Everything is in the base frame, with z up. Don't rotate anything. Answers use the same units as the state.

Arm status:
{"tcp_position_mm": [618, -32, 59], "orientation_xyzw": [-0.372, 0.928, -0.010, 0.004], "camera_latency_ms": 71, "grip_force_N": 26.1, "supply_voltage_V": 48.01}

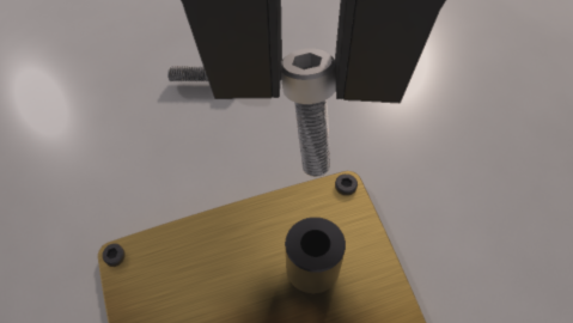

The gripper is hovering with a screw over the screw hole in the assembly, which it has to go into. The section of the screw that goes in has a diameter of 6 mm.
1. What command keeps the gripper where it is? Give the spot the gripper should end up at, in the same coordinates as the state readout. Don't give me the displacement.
[618, -32, 59]
